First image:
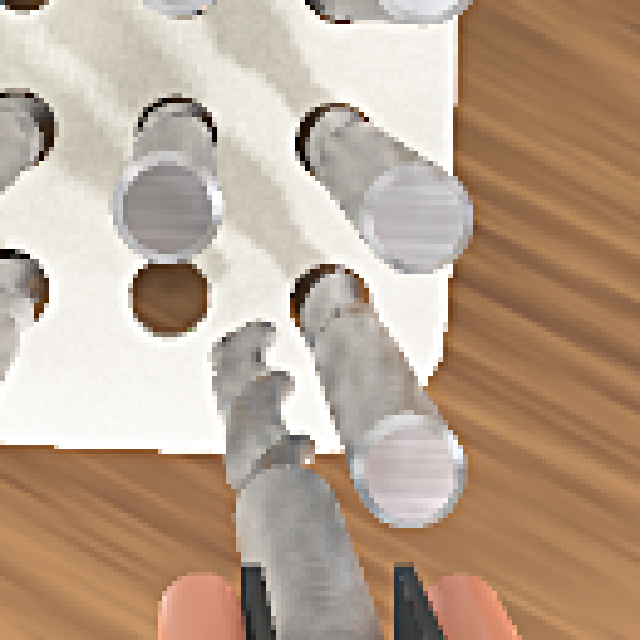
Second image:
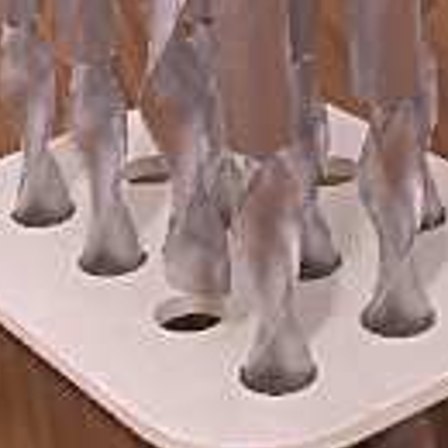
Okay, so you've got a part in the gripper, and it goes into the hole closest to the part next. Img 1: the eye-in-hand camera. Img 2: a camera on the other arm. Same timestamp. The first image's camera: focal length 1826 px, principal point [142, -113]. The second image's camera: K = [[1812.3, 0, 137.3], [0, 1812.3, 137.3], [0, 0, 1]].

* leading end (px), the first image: [242, 344]
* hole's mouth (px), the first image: [169, 297]
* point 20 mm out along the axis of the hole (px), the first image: [167, 328]
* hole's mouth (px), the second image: [190, 312]
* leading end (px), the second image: [199, 287]
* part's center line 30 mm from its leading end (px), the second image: [170, 64]
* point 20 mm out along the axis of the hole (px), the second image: [175, 171]
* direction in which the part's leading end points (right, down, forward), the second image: [0.13, 0.87, 0.48]
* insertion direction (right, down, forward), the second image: [0.10, 0.90, 0.43]
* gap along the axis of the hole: 8.7 mm
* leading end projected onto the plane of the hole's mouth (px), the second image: [206, 348]
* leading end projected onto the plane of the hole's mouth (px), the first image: [240, 330]
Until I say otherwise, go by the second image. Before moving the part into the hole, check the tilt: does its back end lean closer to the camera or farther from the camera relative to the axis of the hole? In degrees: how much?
closer, 3°
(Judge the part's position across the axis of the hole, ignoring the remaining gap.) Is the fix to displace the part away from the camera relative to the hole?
Yes
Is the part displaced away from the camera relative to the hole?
No
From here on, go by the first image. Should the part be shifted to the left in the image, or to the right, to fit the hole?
It should be shifted to the left.
